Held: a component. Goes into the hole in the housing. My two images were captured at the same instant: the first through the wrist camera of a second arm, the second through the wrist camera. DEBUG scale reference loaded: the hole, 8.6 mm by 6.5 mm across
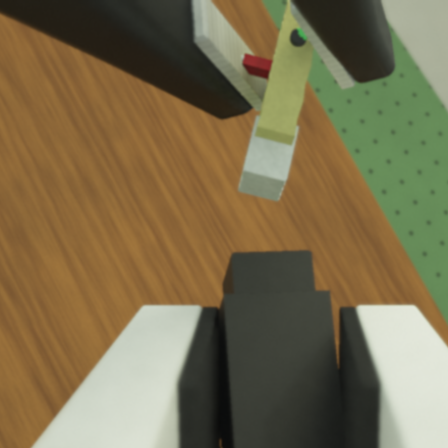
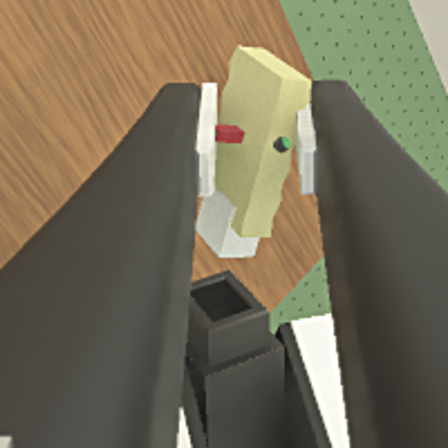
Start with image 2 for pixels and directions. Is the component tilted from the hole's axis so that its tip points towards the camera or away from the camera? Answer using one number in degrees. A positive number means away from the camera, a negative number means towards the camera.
-5.7
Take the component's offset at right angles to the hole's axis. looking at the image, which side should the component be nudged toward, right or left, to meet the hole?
left
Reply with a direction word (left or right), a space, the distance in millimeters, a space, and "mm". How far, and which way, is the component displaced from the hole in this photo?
right 1 mm
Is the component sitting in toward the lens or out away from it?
in
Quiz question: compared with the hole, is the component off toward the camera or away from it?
Toward it
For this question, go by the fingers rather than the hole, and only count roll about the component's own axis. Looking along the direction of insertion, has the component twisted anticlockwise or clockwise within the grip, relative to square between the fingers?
anticlockwise
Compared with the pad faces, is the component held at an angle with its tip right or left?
Left
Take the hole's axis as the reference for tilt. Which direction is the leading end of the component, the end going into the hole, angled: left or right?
left
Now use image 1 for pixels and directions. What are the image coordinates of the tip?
[261, 186]
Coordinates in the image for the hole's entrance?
[264, 265]
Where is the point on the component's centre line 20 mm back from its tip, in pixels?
[292, 57]
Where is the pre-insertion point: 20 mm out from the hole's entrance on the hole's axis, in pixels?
[253, 130]
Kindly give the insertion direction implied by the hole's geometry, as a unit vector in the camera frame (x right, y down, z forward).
[0.09, 0.96, -0.28]
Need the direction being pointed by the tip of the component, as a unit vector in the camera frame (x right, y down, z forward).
[-0.21, 0.94, -0.28]
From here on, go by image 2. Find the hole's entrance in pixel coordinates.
[219, 298]
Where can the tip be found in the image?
[223, 243]
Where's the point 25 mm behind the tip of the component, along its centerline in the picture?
[267, 84]
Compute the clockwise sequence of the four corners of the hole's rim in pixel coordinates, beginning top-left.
[187, 290], [224, 277], [252, 307], [213, 320]
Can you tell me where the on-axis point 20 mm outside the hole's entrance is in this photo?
[214, 181]
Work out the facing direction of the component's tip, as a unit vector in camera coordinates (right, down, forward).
[-0.24, 0.95, 0.20]
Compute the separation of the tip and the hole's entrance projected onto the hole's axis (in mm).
11 mm
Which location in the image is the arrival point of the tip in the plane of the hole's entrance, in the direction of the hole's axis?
[226, 305]
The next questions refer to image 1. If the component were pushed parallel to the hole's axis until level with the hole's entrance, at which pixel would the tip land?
[267, 261]
